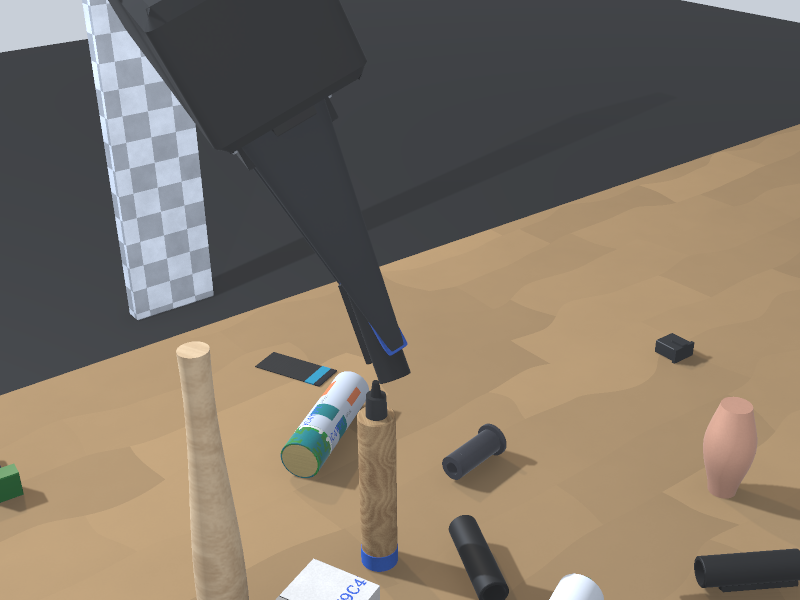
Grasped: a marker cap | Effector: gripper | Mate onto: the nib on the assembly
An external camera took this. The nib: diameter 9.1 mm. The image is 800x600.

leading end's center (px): (395, 378)
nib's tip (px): (375, 381)
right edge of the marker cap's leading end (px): (411, 372)
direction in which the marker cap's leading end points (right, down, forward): [0.34, 0.94, 0.02]
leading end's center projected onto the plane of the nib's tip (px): (395, 385)
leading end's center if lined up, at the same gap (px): (375, 374)
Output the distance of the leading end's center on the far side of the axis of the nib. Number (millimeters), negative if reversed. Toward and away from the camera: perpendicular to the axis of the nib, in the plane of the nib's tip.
-3.3
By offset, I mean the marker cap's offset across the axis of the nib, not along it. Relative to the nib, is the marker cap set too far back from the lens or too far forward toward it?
Too far forward toward the lens, 3.3 mm.
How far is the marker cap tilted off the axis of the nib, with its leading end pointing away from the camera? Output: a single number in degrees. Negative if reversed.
-27
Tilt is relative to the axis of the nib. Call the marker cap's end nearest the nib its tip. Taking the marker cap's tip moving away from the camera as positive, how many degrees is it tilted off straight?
-27°
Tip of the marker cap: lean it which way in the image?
Left
